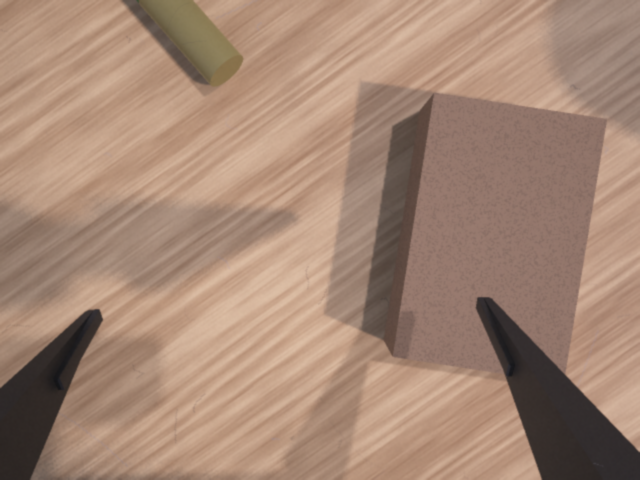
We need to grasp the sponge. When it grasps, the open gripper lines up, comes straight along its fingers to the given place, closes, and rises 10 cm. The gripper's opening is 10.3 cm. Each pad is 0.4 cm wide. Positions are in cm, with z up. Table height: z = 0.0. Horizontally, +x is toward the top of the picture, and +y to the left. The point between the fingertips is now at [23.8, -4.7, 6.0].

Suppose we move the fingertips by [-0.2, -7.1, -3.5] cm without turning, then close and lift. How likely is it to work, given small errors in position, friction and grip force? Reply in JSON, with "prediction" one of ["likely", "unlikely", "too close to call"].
{"prediction": "too close to call"}

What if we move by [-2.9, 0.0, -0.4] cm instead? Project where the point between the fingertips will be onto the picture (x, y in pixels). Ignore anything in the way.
[289, 408]
